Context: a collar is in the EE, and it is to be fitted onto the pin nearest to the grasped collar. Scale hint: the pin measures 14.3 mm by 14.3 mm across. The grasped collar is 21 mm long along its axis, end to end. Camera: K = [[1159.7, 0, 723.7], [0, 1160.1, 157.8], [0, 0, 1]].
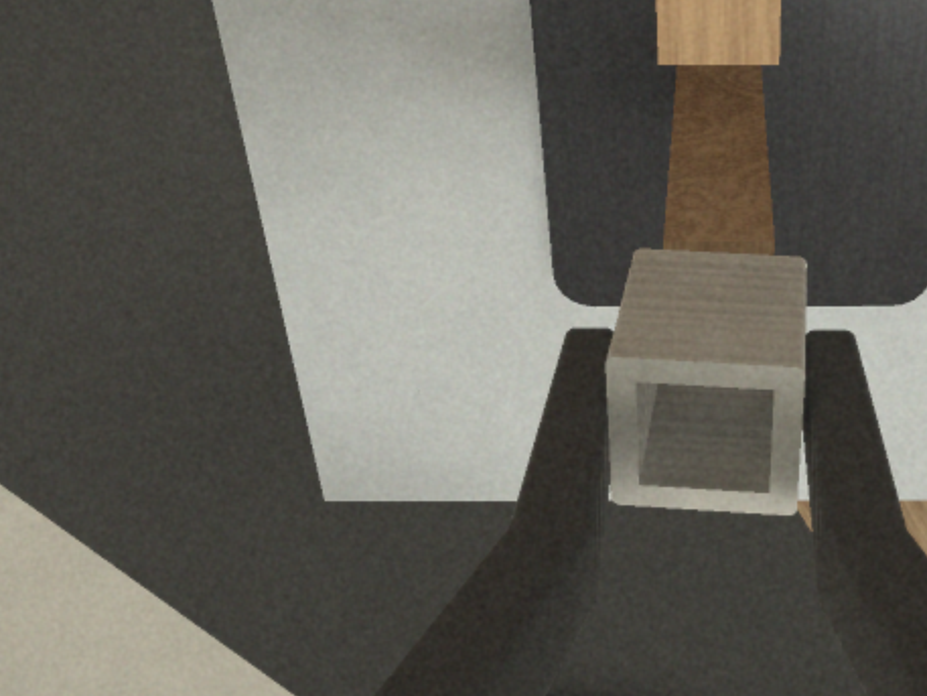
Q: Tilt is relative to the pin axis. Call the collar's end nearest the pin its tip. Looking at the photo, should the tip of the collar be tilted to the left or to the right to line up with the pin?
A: To the left.
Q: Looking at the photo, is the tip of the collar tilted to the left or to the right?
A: To the right.
